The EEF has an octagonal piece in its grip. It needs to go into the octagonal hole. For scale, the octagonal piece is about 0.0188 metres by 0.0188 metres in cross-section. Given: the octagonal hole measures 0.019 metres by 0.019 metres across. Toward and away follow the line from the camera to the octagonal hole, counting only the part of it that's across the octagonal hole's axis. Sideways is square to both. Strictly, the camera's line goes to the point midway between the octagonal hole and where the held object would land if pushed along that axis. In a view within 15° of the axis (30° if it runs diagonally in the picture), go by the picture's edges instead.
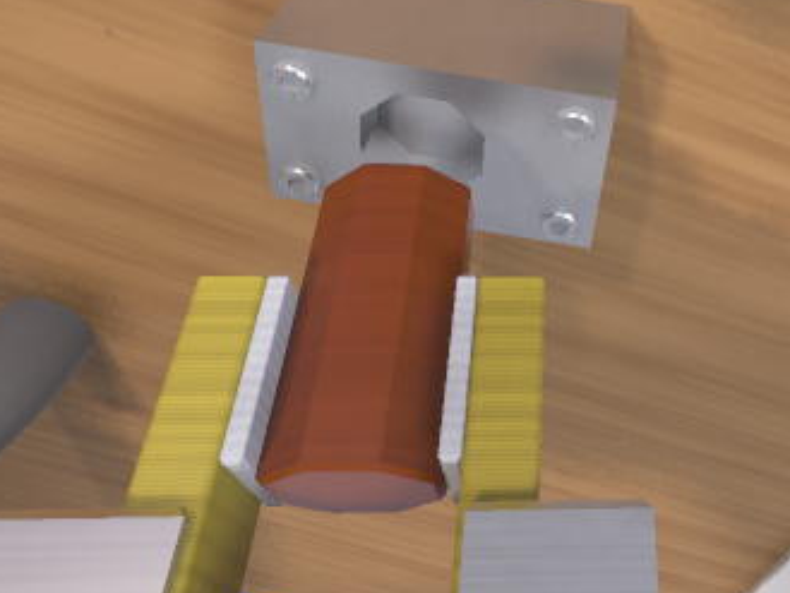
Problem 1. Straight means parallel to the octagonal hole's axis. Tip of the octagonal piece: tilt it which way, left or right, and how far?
12.0° to the right

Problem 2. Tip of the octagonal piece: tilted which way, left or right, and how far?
12.0° to the left
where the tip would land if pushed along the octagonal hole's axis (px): (432, 129)
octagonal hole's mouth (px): (421, 145)

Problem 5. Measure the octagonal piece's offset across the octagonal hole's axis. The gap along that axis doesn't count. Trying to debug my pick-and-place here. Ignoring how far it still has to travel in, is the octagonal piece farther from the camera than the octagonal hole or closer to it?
Closer

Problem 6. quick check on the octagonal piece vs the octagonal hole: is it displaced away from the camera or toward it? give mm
toward the camera, 4.0 mm
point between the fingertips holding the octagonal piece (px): (384, 306)
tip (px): (402, 198)

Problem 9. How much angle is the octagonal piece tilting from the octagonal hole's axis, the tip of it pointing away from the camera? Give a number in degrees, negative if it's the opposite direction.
-11.6

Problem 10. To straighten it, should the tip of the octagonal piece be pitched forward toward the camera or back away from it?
The tip should be pitched back away from the camera.
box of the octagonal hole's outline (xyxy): [359, 94, 484, 193]
